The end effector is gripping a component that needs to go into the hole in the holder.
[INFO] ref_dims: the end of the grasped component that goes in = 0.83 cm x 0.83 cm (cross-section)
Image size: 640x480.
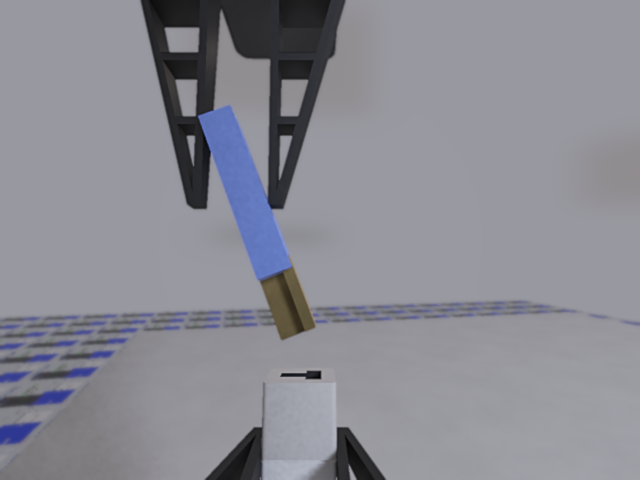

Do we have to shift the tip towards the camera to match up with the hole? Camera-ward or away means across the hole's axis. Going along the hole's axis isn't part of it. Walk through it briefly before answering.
Tip at (299, 333), hole at (301, 374)
Gap along the axis ≈ 9.8 mm
Pushed straight in, it lands at (298, 379)
Its miss has a component of 4.2 px towards the camera
Scale that way ≈ 0.98 px/mm
Offset = 4.2 / 0.98 = 4.3 mm
Answer: no

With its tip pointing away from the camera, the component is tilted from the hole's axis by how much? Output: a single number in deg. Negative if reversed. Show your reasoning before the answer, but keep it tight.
If it were straight, the component would be seen about 84° from end-on
It's seen about 87° from end-on
Its back end leans 87 - 84 = 3° away from the camera, so its tip points towards the camera
Answer: -3

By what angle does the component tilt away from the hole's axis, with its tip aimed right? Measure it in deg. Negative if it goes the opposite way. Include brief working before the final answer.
Tip at (299, 333)
50 mm back along its center line: (227, 139)
If it were straight, that would be at (301, 125)
The difference has a component of 73.9 px left
At about 4.06 px/mm, that's 73.9 / 4.06 = 18.2 mm
Its back end leans asin(18.2 / 50) = 21° that way, so its tip points right
Answer: 21
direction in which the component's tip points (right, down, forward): [0.37, 0.92, -0.16]
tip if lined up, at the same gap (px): (301, 331)
